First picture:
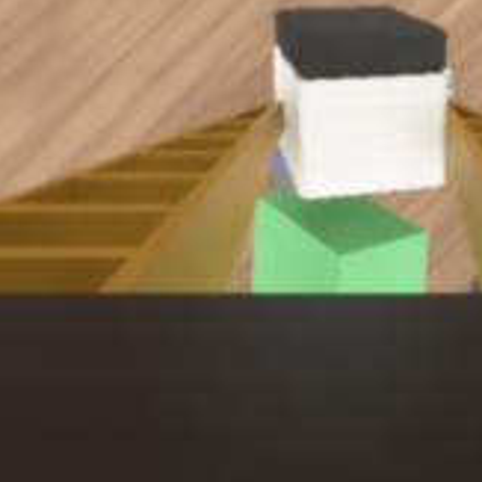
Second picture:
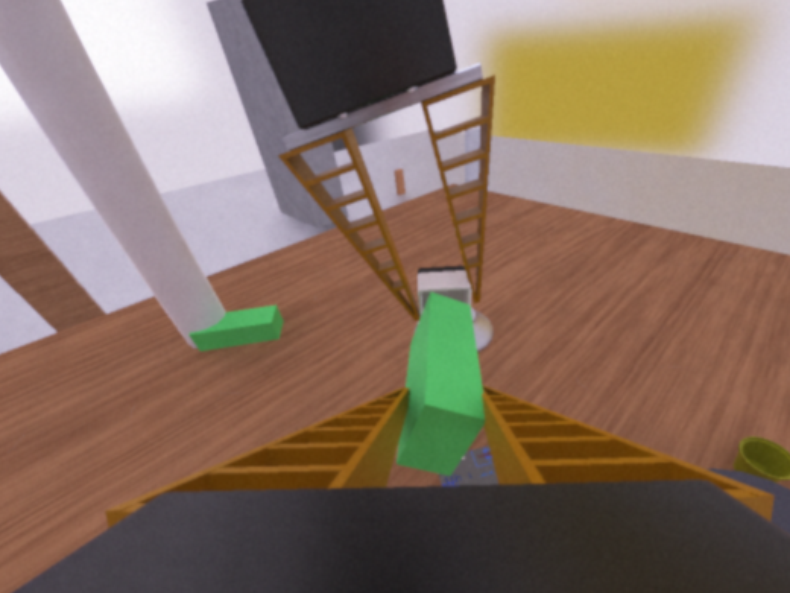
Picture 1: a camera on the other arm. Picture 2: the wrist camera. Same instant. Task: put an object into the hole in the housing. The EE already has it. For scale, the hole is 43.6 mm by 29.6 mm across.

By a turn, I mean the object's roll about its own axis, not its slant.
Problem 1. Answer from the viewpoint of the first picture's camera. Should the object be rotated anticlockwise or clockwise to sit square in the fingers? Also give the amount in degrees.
Clockwise, 22.4°
